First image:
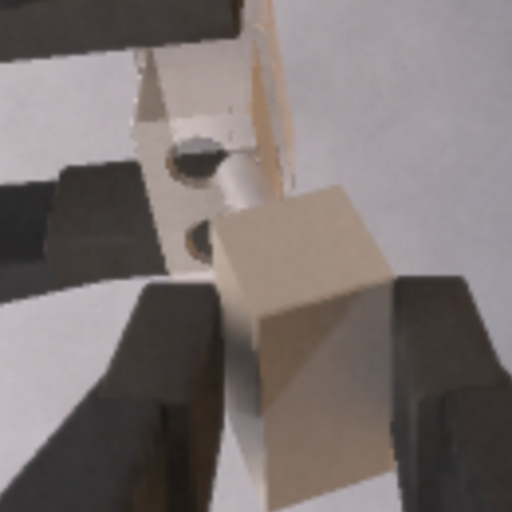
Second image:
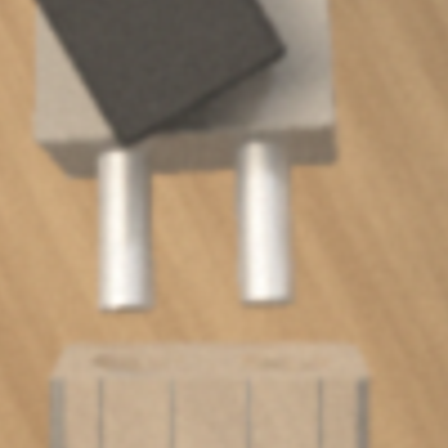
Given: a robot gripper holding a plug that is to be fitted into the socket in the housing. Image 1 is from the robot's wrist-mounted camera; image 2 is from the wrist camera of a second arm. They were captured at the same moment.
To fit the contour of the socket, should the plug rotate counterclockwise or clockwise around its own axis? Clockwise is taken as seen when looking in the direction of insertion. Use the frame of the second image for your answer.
counterclockwise

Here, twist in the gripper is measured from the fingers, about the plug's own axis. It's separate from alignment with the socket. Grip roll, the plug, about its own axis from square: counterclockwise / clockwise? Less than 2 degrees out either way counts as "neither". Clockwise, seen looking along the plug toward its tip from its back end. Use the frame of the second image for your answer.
neither

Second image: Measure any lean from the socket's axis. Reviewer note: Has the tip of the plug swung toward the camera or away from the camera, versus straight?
The tip has swung 20° toward the camera.

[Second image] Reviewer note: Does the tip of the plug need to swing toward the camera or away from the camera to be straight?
The tip needs to swing 20° away from the camera.

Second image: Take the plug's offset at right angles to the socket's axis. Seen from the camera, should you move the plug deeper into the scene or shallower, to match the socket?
Shallower

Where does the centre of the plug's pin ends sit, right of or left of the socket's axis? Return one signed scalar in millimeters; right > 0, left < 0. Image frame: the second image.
-1.2

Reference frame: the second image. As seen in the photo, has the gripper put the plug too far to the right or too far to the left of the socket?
It has put it too far to the left.

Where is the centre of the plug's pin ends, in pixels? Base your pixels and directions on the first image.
(240, 215)

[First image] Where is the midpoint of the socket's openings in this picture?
(209, 203)

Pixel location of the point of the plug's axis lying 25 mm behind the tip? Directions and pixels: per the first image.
(321, 384)

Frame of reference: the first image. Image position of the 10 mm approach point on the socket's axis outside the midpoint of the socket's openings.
(203, 271)

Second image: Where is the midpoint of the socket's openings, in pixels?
(210, 360)

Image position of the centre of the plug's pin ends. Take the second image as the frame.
(196, 306)

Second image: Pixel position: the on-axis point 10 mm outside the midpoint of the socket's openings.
(210, 237)

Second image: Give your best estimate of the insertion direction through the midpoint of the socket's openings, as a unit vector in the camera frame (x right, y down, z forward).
[0.00, 1.00, 0.00]

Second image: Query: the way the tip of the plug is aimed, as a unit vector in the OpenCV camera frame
[0.03, 0.94, -0.34]

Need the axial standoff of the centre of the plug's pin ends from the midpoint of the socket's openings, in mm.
3.7 mm

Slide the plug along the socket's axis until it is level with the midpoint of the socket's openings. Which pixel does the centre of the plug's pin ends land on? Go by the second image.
(196, 350)

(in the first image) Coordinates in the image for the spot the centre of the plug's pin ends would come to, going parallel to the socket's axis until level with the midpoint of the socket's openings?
(241, 191)

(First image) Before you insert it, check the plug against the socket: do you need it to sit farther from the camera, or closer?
Farther
